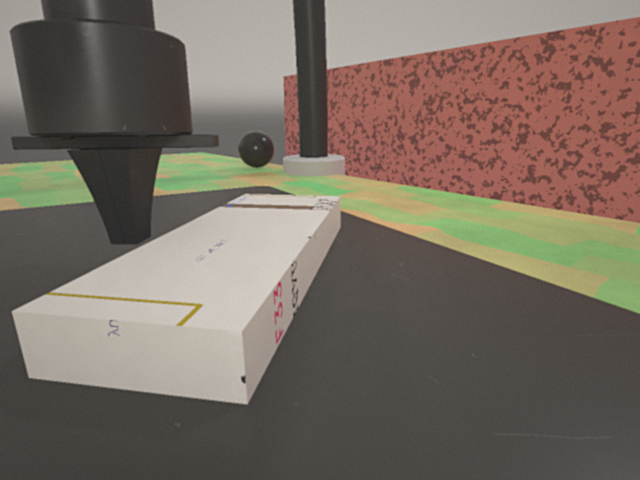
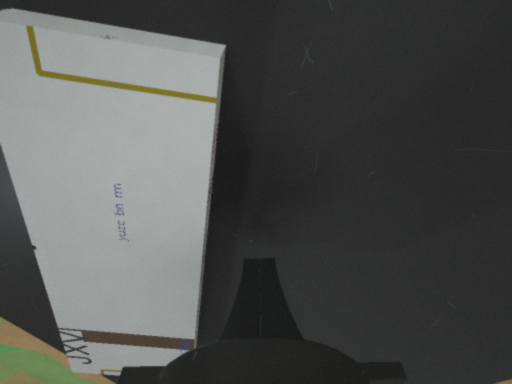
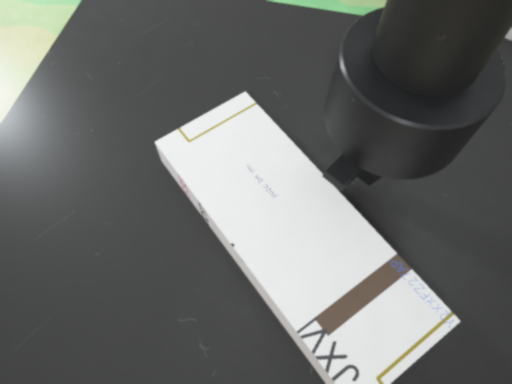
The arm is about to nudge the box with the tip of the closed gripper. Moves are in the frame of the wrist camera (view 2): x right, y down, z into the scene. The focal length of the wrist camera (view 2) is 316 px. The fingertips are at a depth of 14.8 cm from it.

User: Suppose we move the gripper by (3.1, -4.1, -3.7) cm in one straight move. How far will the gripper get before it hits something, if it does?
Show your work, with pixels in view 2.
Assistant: Path of the gripper's tip: (259, 267) to (348, 177)
Height above the table: 1.4 cm to 2.2 cm
Nothing is in the way.
Answer: All the way

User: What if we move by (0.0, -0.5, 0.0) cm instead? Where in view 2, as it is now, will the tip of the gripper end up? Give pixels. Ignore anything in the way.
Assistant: (259, 257)

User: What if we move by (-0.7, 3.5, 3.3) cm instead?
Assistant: (247, 314)
